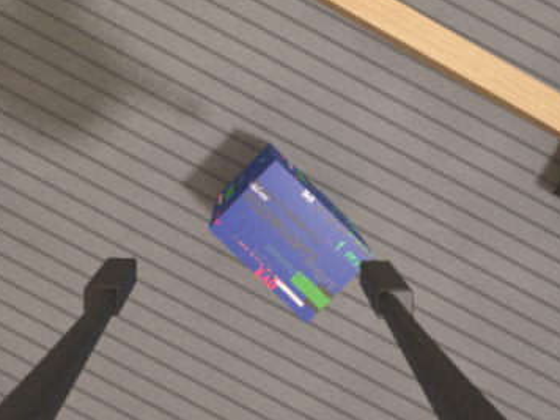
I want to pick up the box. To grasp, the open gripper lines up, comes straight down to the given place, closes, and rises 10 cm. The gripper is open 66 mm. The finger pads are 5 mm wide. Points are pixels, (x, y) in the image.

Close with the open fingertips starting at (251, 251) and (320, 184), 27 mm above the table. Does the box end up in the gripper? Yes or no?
Yes
